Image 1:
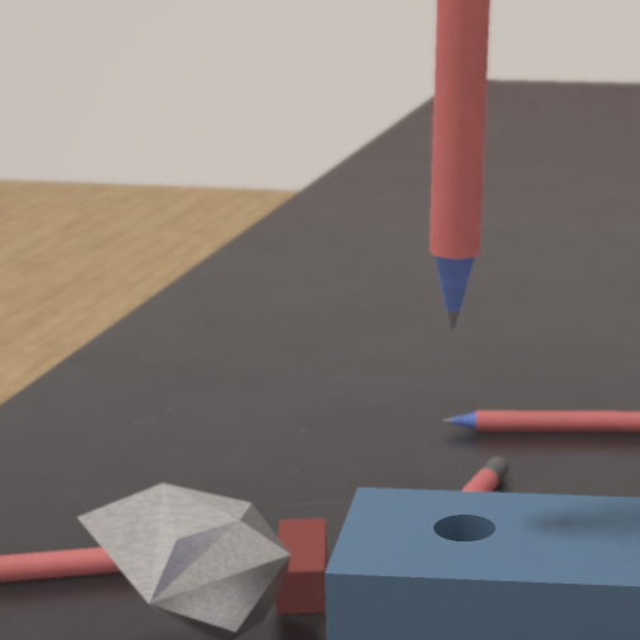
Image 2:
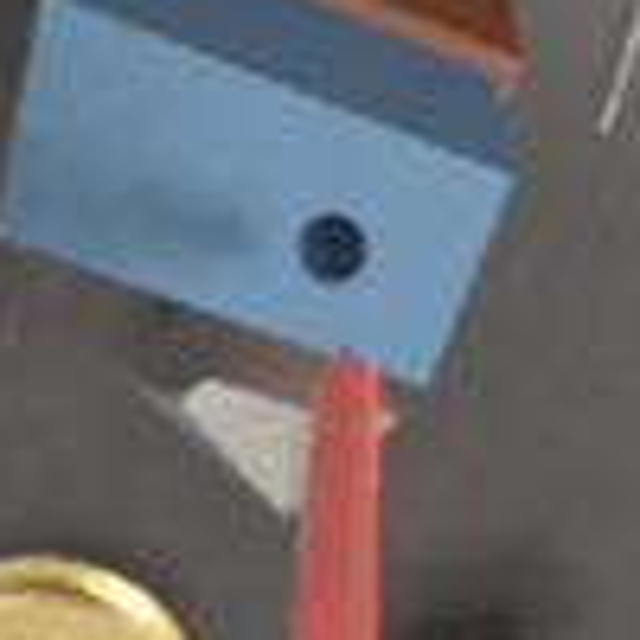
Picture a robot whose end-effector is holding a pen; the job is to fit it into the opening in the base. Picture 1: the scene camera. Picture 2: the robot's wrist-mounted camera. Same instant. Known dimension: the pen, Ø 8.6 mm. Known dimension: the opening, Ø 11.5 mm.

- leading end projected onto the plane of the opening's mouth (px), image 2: (350, 233)
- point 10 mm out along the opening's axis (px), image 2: (331, 275)
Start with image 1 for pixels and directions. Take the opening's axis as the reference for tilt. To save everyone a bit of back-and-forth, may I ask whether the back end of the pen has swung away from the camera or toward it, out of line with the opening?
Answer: Toward
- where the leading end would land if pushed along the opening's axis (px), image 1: (452, 535)
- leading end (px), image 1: (452, 327)
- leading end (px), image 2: (348, 347)
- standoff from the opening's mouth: 39.7 mm
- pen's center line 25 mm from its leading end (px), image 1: (457, 190)
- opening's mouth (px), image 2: (332, 249)
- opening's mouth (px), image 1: (464, 527)
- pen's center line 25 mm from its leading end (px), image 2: (344, 418)
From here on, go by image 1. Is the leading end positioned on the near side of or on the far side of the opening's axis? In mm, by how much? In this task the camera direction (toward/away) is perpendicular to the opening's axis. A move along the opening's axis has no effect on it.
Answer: 3.1 mm to the near side
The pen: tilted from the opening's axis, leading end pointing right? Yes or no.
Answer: no
